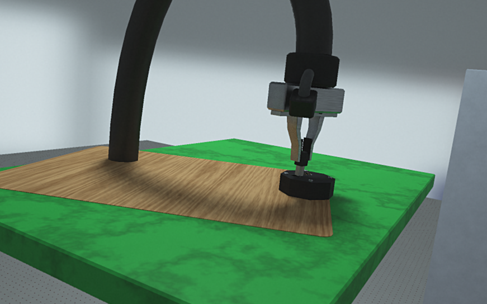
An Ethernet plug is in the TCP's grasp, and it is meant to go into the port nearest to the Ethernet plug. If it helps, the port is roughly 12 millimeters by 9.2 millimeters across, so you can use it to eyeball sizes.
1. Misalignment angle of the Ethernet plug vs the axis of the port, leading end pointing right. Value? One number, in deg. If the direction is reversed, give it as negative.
-3

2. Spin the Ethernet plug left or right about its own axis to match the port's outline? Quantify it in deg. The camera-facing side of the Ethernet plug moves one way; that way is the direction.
Unclear from this view: probably between 22 degrees left and 35 degrees right. I'd look again from closer, or from another side.

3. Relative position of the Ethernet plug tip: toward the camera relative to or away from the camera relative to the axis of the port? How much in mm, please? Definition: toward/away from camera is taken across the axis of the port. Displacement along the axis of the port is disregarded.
Hard to tell from this view: probably between 21.0 mm toward and 8.0 mm away. A closer look or another angle would help.

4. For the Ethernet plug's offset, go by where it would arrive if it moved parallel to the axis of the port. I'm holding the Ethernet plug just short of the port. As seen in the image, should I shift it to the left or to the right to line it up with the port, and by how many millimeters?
To the left, 5.3 mm

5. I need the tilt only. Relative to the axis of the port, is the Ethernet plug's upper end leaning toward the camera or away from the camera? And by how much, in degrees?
Can't tell exactly from this view: probably between 5 degrees toward and 25 degrees away. I'd look again from closer, or from another side.

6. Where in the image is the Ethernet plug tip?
(298, 175)

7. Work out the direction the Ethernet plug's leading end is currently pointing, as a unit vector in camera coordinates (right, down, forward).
[-0.15, 0.97, 0.20]

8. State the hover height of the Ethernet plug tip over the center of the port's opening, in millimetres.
1.4 mm

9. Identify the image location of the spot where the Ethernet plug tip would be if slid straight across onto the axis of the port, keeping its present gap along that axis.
(295, 174)

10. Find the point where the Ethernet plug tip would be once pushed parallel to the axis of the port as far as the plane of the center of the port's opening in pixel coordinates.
(298, 176)
